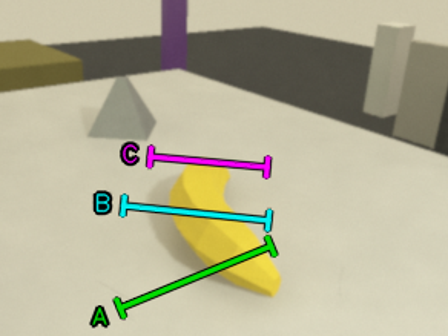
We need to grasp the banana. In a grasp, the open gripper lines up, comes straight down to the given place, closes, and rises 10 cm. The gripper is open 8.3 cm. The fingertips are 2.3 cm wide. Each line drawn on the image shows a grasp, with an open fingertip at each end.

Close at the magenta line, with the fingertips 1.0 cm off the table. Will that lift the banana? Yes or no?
No
